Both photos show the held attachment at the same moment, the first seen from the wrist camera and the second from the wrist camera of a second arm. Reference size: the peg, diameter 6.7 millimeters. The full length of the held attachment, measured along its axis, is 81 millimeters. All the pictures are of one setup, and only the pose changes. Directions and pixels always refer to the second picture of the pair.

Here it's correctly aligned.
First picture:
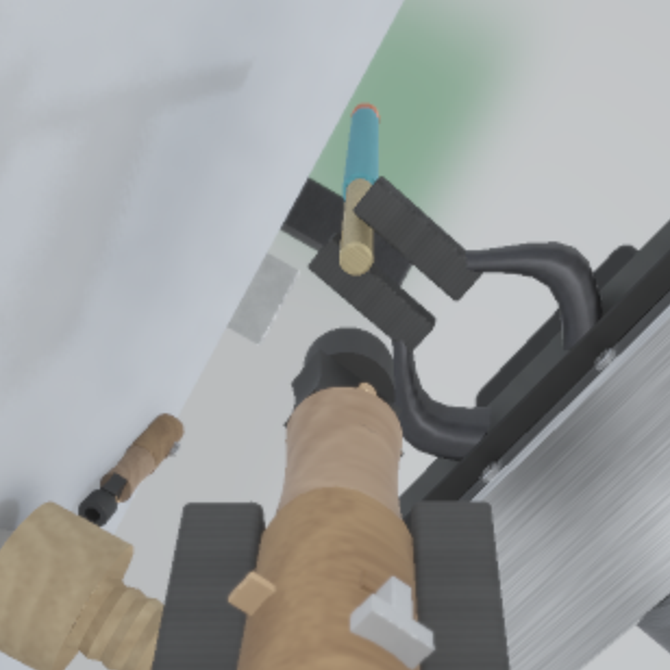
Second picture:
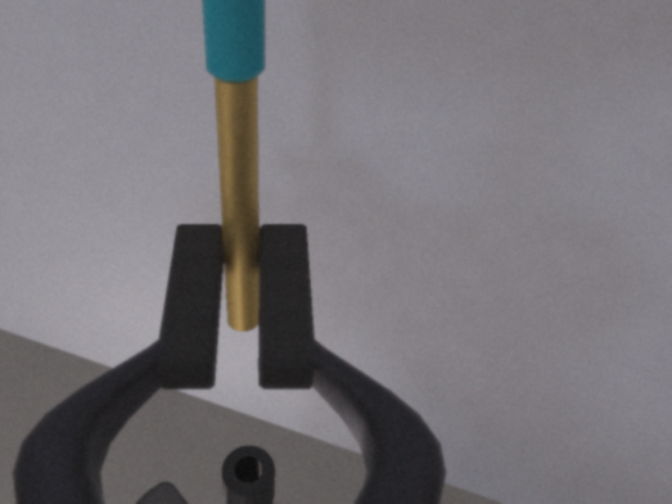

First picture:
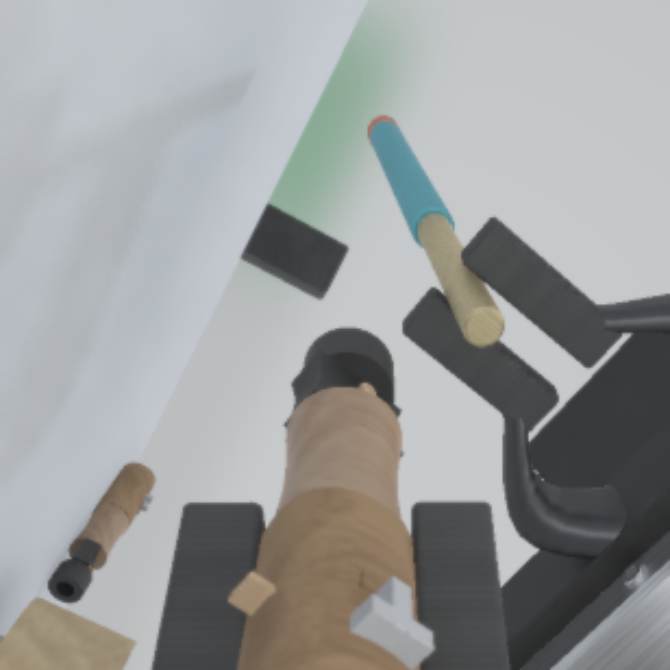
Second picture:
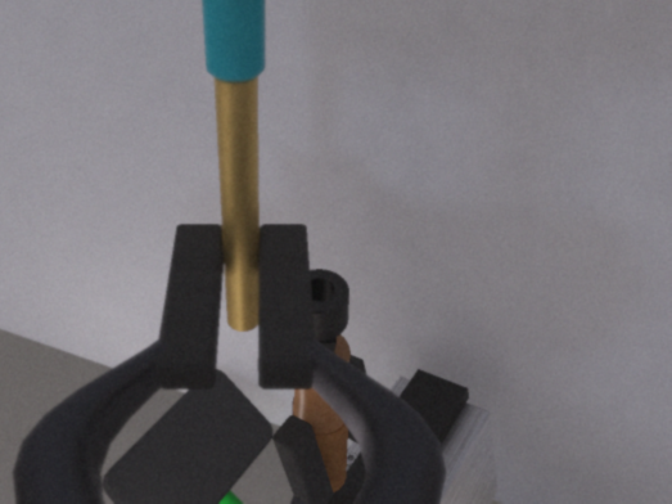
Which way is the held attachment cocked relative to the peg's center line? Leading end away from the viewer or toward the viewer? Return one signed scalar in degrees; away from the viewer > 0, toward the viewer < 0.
-5
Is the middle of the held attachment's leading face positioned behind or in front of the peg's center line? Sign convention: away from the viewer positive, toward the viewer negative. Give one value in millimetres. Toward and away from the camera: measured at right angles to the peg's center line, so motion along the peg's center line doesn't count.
14.5
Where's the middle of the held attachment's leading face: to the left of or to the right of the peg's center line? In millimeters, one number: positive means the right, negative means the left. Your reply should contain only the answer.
15.8
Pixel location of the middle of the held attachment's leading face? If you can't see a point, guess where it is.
[319, 289]
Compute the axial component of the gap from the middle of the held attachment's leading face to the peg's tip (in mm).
4.4

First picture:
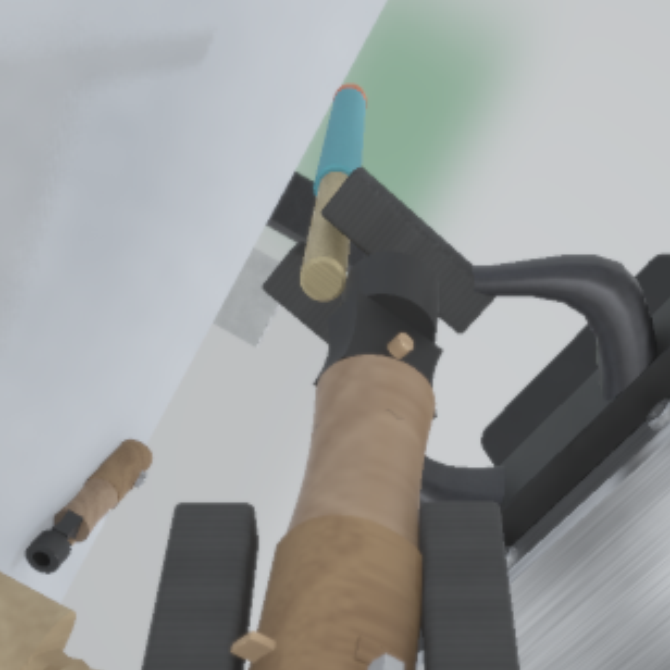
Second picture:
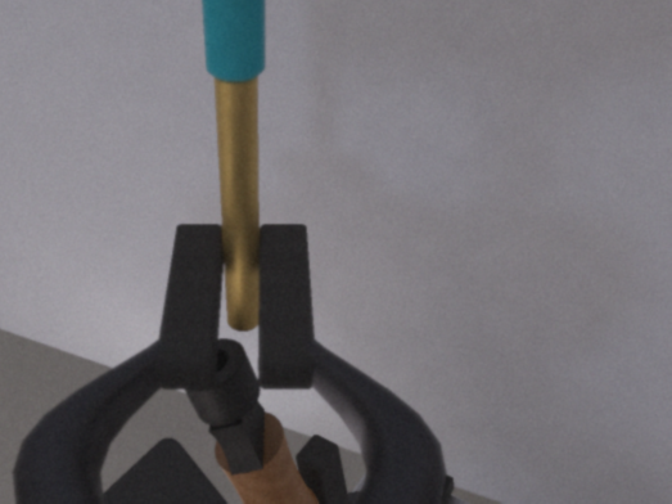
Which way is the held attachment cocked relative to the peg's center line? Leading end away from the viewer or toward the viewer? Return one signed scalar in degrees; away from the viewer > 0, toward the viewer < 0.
9
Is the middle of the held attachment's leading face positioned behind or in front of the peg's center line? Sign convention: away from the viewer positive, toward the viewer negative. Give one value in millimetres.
-7.4
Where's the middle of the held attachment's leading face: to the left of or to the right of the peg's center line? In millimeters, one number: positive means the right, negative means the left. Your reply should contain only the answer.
-6.7
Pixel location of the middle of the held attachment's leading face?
[211, 362]
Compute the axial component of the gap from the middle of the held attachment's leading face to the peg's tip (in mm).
2.7

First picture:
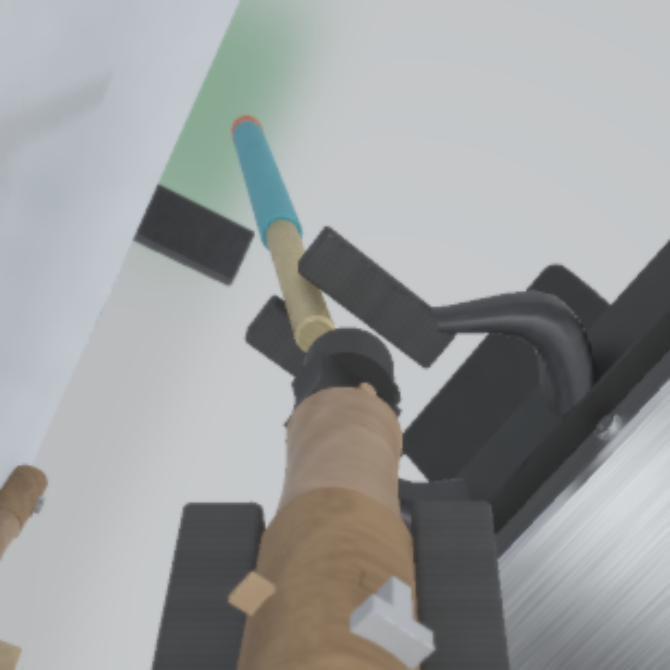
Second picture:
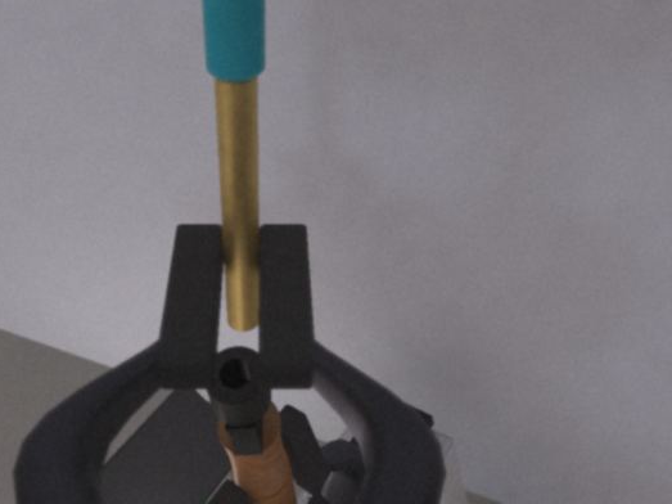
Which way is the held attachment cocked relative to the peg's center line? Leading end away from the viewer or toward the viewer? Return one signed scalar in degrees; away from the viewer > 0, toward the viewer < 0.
-9
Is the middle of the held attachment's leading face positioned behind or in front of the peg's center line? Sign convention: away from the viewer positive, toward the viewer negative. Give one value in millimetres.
-2.3
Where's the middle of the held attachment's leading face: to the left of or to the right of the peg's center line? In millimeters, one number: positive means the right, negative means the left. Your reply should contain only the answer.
-2.1
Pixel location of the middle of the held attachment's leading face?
[235, 373]
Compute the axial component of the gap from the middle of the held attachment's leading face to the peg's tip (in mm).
12.6

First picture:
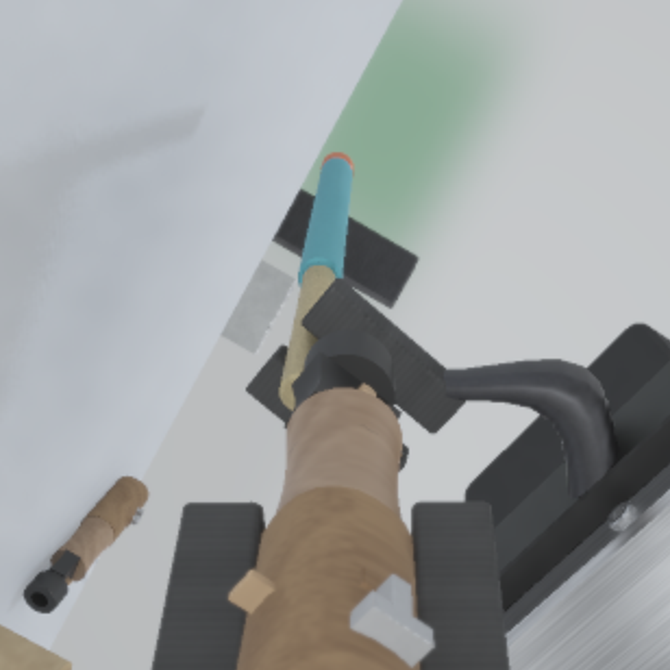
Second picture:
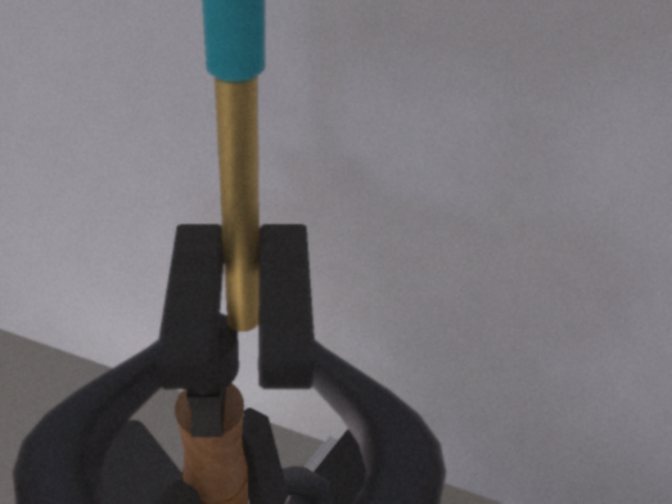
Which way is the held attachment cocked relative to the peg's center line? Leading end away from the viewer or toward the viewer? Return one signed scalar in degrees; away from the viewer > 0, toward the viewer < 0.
0
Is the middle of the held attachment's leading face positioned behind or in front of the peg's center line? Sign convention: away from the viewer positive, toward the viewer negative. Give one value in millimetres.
-2.3
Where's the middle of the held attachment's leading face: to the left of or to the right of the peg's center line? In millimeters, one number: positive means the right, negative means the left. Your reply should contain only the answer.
-7.9
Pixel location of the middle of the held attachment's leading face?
[204, 334]
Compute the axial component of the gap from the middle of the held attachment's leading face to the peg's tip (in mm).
0.2
